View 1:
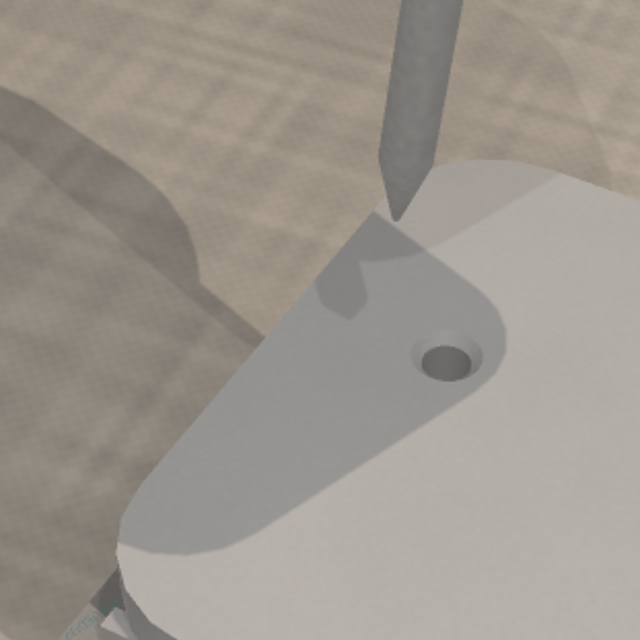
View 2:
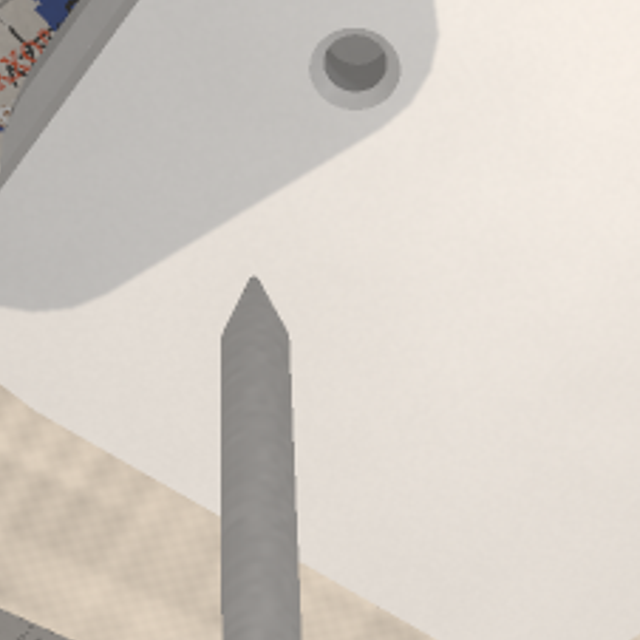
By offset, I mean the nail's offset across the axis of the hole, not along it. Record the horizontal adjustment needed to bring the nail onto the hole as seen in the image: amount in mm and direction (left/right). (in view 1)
6.6 mm right
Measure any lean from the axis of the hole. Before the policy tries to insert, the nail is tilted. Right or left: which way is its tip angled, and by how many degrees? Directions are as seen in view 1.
Left, 5 degrees
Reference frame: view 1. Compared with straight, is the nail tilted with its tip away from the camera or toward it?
It's tilted with its tip away from the camera.
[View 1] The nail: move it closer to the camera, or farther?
Farther
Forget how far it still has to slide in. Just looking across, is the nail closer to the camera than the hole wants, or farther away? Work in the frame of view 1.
closer
